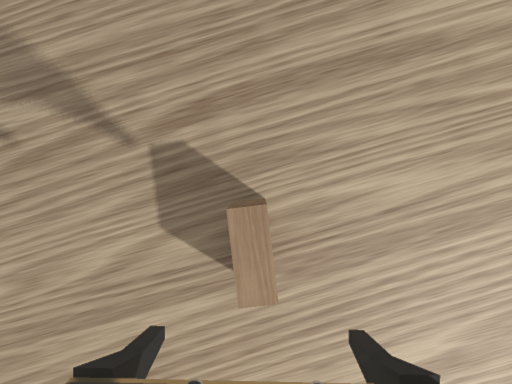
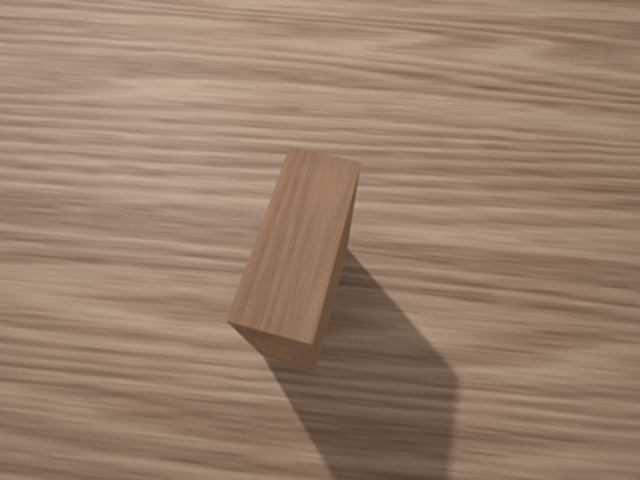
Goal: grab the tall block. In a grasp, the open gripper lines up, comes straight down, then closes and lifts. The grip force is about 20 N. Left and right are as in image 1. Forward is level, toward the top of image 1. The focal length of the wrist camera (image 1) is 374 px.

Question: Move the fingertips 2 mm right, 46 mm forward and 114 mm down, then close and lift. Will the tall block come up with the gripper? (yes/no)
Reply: yes

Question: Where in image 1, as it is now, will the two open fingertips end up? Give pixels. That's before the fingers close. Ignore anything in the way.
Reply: (204, 210) and (315, 212)

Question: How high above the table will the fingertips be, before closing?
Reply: 55 mm
